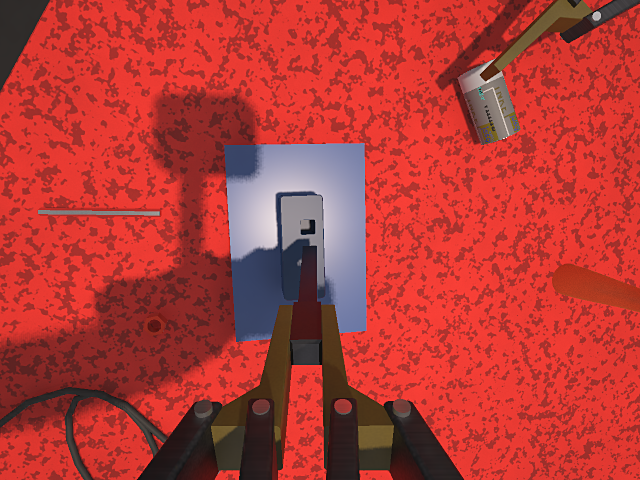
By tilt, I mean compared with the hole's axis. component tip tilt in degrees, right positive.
9

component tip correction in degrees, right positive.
-9

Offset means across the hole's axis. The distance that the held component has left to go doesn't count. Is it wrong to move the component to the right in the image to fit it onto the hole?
No

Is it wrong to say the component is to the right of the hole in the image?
Yes

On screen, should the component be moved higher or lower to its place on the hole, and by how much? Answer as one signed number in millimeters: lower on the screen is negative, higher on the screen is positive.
+12.2 mm

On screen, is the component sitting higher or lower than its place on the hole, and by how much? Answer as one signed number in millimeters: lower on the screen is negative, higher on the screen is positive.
-12.2 mm

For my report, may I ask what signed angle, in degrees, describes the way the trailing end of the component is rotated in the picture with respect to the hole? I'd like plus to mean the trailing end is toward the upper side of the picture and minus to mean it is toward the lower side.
-15°

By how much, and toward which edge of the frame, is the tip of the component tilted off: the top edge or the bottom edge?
15° toward the top edge
